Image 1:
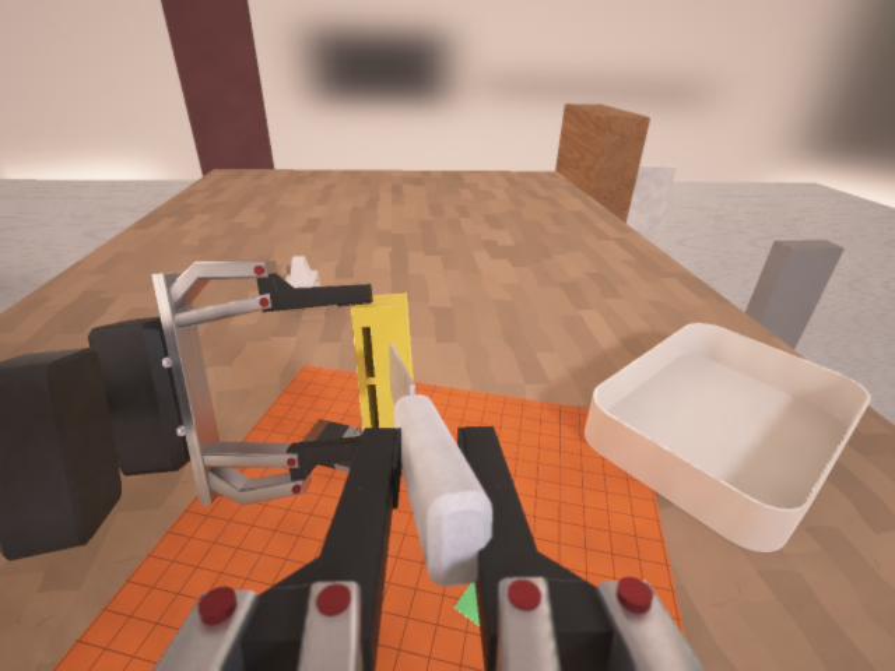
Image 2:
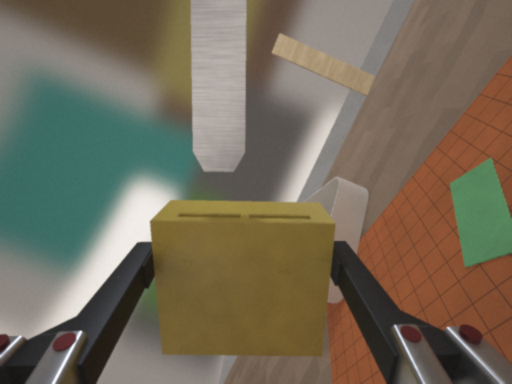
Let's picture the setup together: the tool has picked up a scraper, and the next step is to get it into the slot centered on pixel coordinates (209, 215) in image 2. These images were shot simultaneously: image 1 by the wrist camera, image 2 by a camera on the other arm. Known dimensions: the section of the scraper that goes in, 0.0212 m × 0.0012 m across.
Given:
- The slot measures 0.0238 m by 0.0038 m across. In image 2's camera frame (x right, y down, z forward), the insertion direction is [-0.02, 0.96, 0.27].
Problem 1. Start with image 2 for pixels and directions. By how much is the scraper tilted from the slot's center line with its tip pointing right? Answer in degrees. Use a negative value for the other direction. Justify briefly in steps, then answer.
Tip at (219, 171)
50 mm back along its center line: (218, 41)
If it were straight, that would be at (216, 35)
The difference has a component of 2.5 px right
At about 2.72 px/mm, that's 2.5 / 2.72 = 0.9 mm
Its back end leans asin(0.9 / 50) = 1° that way, so its tip points left
Answer: -1
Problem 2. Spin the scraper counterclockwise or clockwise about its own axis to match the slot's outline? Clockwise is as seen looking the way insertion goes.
counterclockwise
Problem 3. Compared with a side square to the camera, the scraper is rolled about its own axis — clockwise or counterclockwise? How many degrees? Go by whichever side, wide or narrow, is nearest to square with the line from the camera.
clockwise, 11°
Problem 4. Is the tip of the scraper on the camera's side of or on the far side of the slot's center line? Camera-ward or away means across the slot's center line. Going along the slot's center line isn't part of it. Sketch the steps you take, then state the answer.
Image 2: tip at (219, 171), slot at (209, 215)
Image 1: tip at (389, 364), slot at (368, 352)
Let g be the gap along the axis, d the offset away from image 2's camera, and s the offset to the right in image 2
s ≈ 4.1 mm
In image 2 it looks 17.5 mm out along the axis: 0.93 g + 0.36 d - 0.01 s = 17.5
In image 1 it looks 10.4 mm across the axis (right is positive): 0.79 d + 0.61 s = 10.4
Solving: g = 15.0 mm, d = 10.0 mm
Answer: far side
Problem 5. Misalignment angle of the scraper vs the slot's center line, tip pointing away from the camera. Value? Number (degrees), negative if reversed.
-8
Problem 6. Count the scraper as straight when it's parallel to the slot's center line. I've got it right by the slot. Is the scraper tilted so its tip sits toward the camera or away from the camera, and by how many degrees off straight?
Tip toward the camera, 8°
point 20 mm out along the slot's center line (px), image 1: (363, 363)
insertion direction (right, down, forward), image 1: [-0.07, -0.17, 0.98]
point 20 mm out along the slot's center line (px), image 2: (208, 163)
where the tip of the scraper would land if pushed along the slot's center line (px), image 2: (219, 206)
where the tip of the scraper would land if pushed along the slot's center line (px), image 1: (391, 356)
